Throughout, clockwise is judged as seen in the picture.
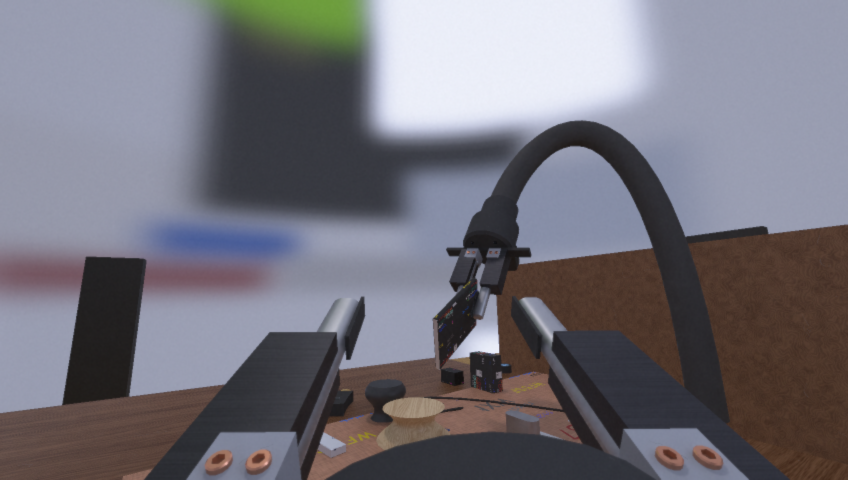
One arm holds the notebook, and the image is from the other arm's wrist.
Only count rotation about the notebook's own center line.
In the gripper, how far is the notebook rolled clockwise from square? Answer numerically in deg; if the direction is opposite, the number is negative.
13

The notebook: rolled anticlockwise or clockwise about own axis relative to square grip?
Clockwise
